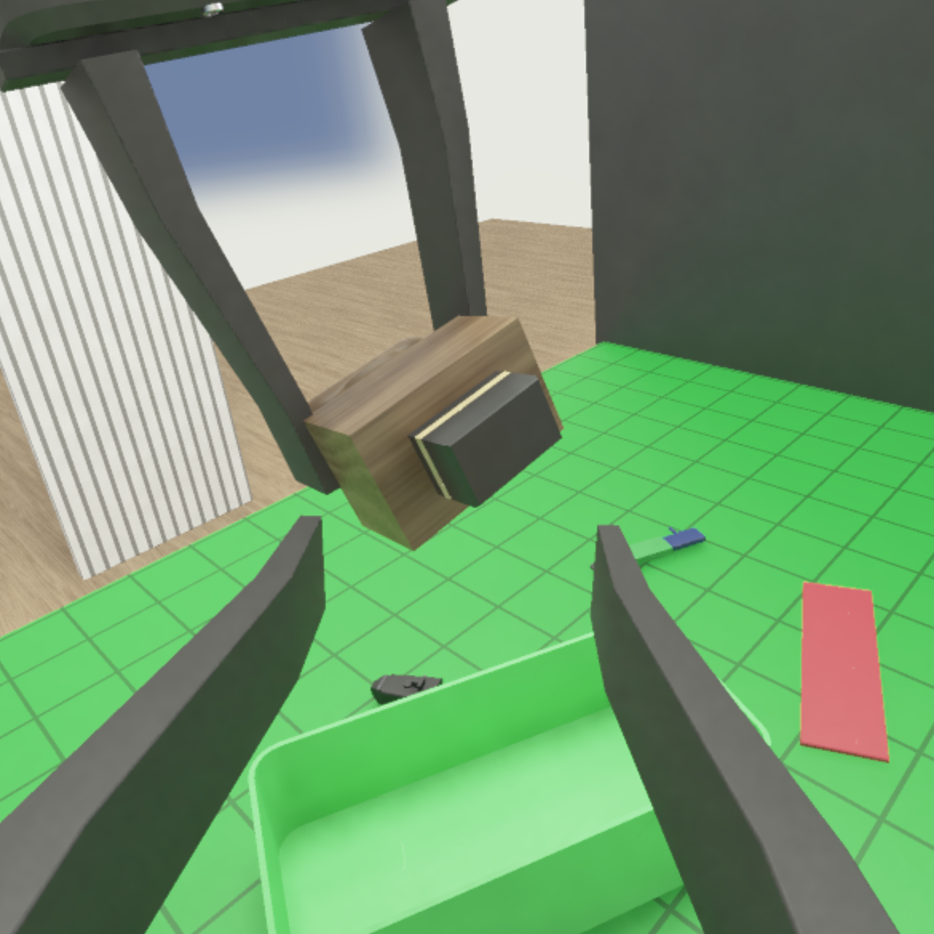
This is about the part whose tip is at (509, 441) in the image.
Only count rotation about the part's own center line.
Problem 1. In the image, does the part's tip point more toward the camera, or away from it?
Toward
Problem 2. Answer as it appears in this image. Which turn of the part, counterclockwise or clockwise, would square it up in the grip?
Clockwise
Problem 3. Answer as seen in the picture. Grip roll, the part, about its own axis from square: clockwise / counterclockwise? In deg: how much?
9° counterclockwise
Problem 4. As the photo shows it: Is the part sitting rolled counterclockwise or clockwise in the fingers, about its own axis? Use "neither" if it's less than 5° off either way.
Counterclockwise
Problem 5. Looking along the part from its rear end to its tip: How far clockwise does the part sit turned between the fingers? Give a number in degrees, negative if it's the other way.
9
